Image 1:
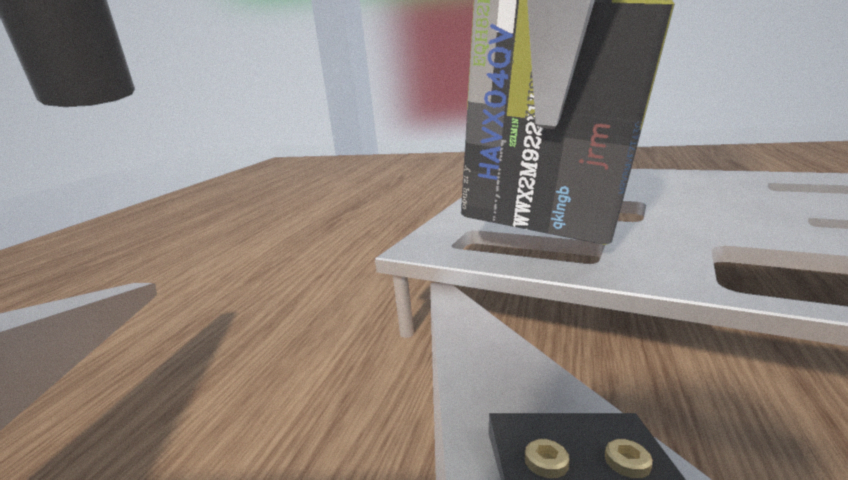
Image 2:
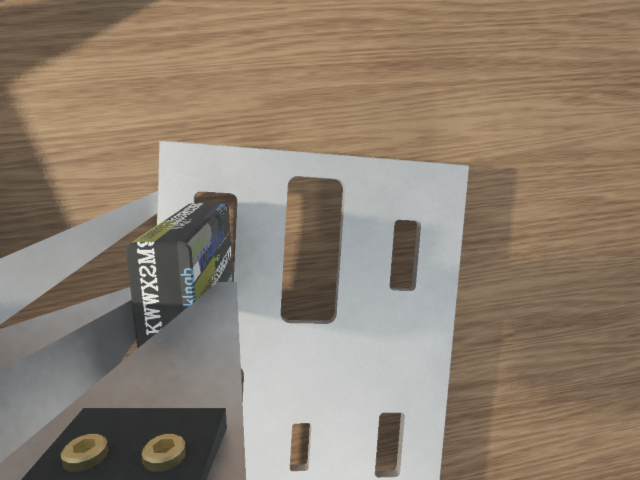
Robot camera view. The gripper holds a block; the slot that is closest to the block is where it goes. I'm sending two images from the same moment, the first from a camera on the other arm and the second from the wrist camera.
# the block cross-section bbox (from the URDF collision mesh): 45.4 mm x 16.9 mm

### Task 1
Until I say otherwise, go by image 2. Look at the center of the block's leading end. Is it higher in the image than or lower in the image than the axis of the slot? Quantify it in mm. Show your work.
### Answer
Leading end at (211, 257), slot at (213, 247)
Gap along the axis ≈ 9.2 mm
Pushed straight in, it lands at (213, 254)
Its miss has a component of 7.8 px down in the image
Scale that way ≈ 2.32 px/mm
Offset = 7.8 / 2.32 = 3.4 mm
=> Lower, 3.4 mm
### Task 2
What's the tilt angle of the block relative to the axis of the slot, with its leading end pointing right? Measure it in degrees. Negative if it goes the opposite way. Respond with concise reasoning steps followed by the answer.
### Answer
Leading end at (211, 257)
50 mm back along its center line: (176, 307)
If it were straight, that would be at (193, 281)
The difference has a component of 18.4 px left
At about 3.52 px/mm, that's 18.4 / 3.52 = 5.2 mm
Its back end leans asin(5.2 / 50) = 6° that way, so its leading end points right
=> 6
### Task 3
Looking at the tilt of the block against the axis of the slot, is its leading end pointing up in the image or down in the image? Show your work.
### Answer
Leading end at (211, 257)
50 mm back along its center line: (176, 307)
If it were straight, that would be at (193, 281)
The difference has a component of 25.6 px down in the image
At about 3.34 px/mm, that's 25.6 / 3.34 = 7.7 mm
Its back end leans asin(7.7 / 50) = 9° that way, so its leading end points up in the image
=> Up
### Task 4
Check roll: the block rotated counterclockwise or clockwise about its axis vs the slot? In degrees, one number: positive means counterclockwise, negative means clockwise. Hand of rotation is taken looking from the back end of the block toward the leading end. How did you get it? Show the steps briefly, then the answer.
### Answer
Across its leading end, its midline runs from (191, 258) to (230, 257)
Matched to the slot, that would run from (191, 256) to (230, 259)
So it's rolled about 5° counterclockwise
=> 5
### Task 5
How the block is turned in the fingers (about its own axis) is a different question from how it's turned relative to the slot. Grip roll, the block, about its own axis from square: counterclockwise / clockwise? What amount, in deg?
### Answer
0°
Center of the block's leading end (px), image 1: (535, 219)
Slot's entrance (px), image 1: (525, 245)
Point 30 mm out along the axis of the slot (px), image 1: (525, 152)
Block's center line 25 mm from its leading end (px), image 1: (548, 141)
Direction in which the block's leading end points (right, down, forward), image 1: [-0.01, 0.86, 0.50]
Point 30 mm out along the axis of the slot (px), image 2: (205, 256)
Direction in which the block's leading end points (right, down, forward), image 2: [-0.04, -0.25, 0.97]
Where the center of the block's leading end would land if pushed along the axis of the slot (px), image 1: (535, 246)
